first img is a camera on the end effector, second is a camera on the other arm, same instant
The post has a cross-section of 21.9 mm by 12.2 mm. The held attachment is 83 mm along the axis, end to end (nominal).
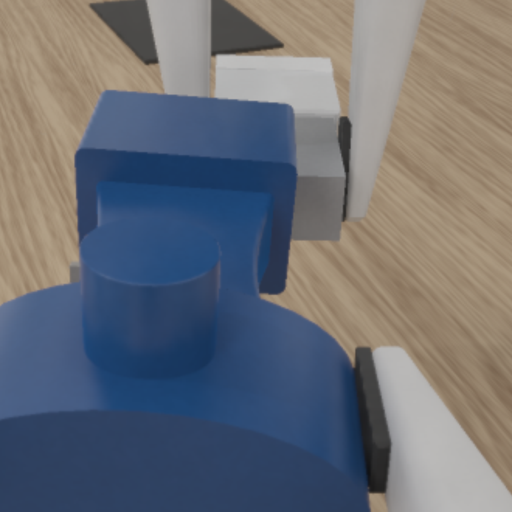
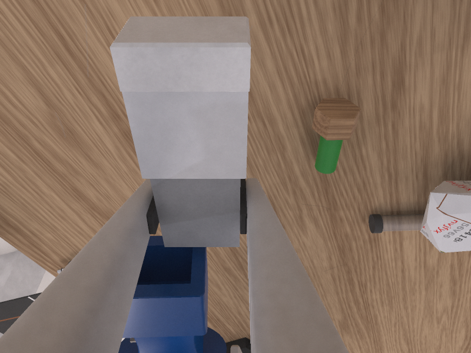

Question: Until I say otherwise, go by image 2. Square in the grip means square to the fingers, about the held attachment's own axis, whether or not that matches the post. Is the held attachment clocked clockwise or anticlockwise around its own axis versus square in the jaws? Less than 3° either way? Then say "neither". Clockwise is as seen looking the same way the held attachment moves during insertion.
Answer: Clockwise
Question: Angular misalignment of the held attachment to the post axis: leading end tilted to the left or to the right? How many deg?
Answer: 1° right
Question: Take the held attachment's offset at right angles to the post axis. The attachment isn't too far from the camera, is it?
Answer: No, it isn't.
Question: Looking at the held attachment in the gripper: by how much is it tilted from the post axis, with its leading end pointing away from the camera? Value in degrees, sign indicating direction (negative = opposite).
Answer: 0
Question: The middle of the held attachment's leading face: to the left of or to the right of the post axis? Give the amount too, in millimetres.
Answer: 16.5 mm left
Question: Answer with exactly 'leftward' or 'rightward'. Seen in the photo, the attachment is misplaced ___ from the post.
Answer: leftward
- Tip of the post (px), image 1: (280, 208)
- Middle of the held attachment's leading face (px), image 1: (195, 159)
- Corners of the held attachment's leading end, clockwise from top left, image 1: (99, 88), (295, 103), (283, 224), (103, 211)
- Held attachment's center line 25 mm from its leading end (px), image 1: (184, 229)
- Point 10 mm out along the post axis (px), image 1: (282, 235)
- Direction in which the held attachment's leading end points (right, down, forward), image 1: [0.01, -0.60, 0.80]
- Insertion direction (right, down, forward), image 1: [-0.01, -0.60, 0.80]
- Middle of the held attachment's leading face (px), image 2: (151, 264)
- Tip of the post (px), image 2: (203, 230)
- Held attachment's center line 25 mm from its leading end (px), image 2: (161, 307)
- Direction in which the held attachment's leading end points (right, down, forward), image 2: [0.02, -0.75, -0.67]
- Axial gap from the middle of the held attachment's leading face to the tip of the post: 3.0 mm
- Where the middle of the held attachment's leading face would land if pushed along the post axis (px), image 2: (150, 258)
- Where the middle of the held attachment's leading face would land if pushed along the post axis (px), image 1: (196, 152)
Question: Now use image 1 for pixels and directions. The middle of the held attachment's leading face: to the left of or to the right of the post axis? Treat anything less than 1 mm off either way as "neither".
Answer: Left
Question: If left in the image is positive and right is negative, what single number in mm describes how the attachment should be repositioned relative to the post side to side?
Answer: -14.4 mm
